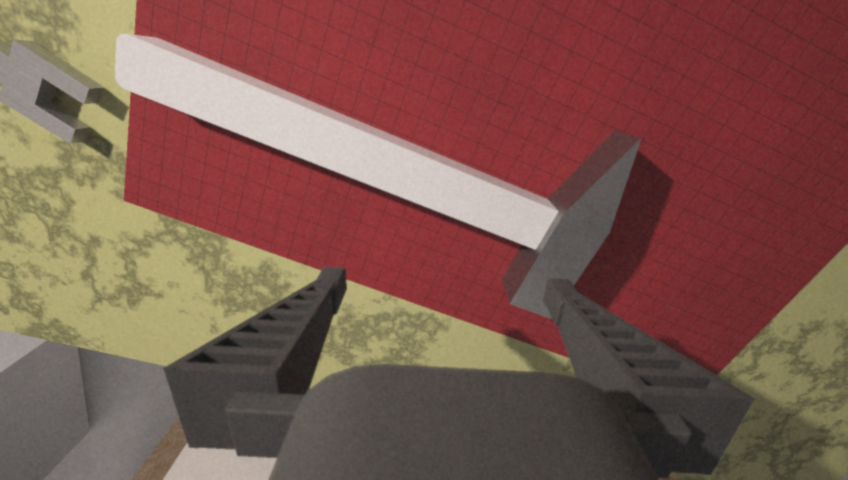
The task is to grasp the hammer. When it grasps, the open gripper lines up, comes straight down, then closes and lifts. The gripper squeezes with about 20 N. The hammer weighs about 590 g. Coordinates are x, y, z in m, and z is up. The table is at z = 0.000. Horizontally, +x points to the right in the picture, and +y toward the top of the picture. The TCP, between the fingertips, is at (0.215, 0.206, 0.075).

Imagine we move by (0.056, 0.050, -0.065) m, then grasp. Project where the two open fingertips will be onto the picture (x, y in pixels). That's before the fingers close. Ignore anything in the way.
(469, 136) and (630, 144)

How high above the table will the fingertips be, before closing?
0.010 m

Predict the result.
It swings in the fingers, since they grip too far from its center of mass.

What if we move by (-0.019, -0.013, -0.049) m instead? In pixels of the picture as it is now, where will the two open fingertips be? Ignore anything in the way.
(333, 253) and (482, 261)

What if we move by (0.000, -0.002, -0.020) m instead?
(356, 260) and (532, 269)
